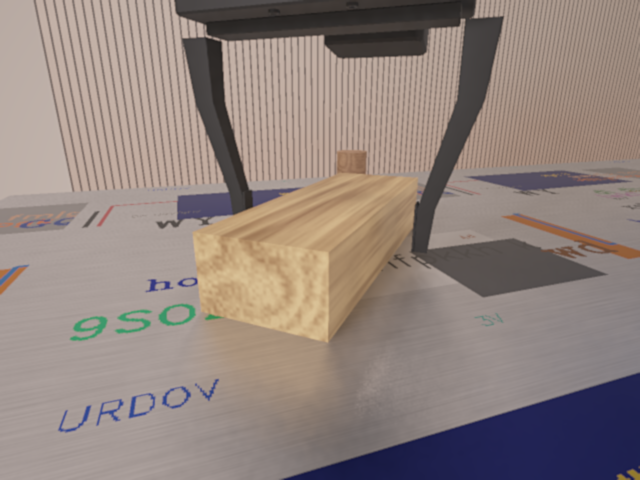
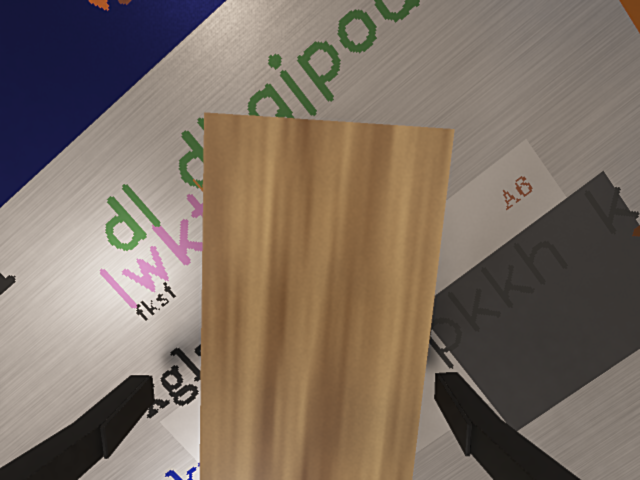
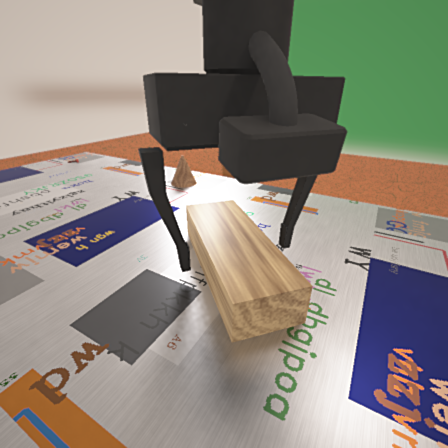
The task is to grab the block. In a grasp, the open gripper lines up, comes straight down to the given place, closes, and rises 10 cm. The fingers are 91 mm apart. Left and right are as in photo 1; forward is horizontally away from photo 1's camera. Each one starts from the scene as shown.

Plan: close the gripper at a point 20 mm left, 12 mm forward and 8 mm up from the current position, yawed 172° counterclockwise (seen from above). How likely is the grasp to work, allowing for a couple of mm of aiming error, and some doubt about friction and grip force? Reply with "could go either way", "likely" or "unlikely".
unlikely

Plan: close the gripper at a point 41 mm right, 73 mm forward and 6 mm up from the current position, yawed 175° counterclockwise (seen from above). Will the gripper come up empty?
Yes.

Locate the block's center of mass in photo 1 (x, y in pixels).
(336, 228)

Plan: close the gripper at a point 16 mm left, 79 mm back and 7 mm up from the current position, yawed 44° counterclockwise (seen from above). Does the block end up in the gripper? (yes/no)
no

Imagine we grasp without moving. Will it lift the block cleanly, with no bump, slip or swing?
Yes

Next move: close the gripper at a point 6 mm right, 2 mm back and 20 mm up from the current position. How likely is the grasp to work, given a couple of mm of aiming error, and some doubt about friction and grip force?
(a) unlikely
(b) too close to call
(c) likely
c

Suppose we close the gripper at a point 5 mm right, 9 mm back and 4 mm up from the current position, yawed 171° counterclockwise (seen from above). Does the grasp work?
Yes.

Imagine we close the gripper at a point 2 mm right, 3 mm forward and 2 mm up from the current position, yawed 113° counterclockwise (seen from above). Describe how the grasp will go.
A finger hits the block on the way in.

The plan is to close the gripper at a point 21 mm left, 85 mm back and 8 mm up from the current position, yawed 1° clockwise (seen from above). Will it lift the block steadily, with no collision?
No.

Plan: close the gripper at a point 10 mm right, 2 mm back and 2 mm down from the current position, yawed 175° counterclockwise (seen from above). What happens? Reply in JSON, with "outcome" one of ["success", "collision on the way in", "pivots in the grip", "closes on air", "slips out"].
{"outcome": "success"}

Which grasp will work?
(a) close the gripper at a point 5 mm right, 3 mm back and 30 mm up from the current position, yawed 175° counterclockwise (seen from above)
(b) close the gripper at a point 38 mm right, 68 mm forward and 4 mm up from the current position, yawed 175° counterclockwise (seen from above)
(b)

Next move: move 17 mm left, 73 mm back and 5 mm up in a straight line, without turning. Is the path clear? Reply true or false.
true
